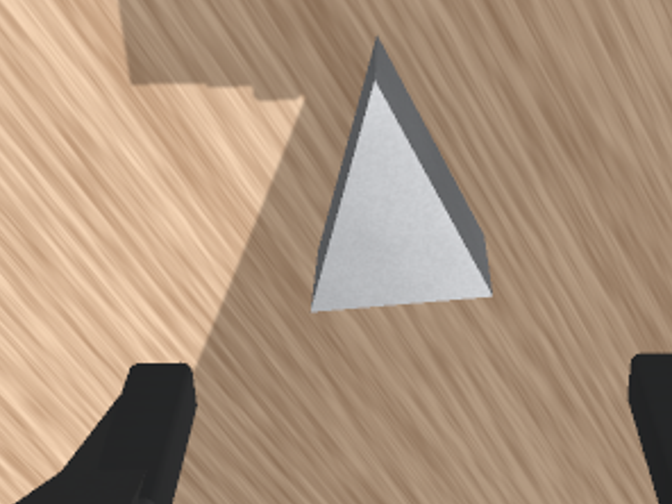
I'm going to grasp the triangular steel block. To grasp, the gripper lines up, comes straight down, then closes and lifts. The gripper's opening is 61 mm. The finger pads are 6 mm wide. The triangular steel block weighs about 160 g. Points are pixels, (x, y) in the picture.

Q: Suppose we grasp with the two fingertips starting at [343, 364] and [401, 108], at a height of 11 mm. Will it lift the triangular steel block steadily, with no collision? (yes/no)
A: no
